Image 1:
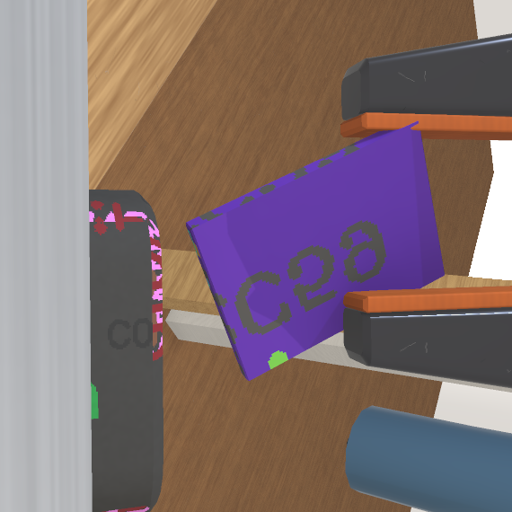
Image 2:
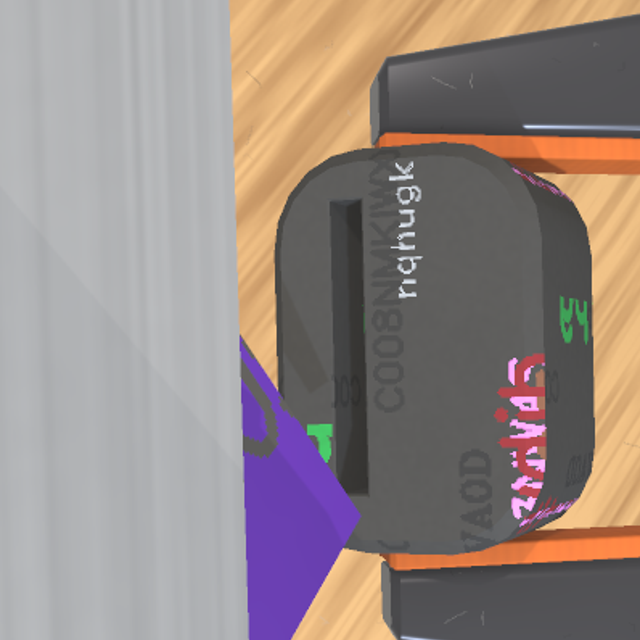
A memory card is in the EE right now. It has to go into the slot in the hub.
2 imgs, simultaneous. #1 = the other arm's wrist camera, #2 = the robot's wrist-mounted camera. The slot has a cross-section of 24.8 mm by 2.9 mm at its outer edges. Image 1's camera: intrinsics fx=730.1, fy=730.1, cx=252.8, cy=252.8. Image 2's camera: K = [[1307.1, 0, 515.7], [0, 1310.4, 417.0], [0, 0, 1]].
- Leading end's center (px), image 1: [218, 307]
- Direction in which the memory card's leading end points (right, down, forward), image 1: [-0.87, 0.43, -0.23]
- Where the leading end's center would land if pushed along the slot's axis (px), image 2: [332, 393]

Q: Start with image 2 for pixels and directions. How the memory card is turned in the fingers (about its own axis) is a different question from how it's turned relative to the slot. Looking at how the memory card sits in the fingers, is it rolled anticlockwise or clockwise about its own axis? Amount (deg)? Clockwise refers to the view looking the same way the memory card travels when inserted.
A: Anticlockwise, 23°
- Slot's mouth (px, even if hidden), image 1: [131, 344]

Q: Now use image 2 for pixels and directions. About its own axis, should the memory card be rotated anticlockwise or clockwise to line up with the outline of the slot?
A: Clockwise

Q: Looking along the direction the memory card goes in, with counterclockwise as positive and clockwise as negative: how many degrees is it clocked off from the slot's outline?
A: 22°

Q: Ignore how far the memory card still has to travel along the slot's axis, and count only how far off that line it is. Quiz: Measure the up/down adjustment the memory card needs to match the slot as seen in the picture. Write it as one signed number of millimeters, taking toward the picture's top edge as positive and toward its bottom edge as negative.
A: +3.9 mm

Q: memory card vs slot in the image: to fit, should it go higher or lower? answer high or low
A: high
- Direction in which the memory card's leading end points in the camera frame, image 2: [0.19, -0.45, 0.87]
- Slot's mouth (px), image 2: [347, 347]
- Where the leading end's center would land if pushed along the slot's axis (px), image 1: [128, 310]
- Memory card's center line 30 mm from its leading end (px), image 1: [416, 206]

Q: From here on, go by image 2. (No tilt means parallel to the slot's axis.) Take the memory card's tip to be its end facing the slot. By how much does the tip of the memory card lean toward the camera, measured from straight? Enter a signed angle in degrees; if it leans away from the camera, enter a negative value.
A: -6°
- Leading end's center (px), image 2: [268, 395]
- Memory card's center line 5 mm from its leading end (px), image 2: [244, 425]

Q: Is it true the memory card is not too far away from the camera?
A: No

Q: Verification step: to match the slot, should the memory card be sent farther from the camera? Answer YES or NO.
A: NO
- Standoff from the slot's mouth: 11.2 mm

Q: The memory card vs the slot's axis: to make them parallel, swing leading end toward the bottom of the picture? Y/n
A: Yes

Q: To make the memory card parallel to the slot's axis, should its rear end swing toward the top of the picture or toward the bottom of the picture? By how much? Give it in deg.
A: Up, 25°
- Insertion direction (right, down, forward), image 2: [0.31, -0.03, 0.95]

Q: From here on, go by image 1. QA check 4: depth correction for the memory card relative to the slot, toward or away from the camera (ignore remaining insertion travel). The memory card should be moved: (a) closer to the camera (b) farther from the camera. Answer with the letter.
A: a

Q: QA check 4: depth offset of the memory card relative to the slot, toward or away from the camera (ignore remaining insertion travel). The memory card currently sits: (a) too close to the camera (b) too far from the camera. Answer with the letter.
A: b
